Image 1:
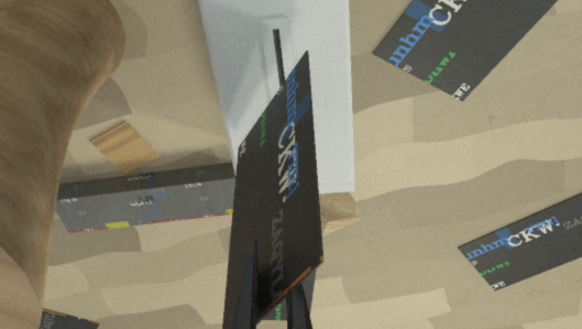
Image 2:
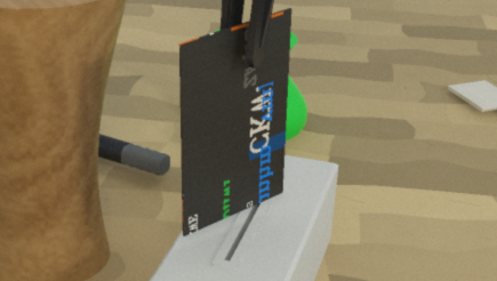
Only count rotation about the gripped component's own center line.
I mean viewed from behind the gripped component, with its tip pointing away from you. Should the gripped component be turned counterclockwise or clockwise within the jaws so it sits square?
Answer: counterclockwise
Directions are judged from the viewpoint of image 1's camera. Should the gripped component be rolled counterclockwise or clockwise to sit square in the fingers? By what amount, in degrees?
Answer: counterclockwise, 28.5°
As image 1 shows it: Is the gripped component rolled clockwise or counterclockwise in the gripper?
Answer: clockwise
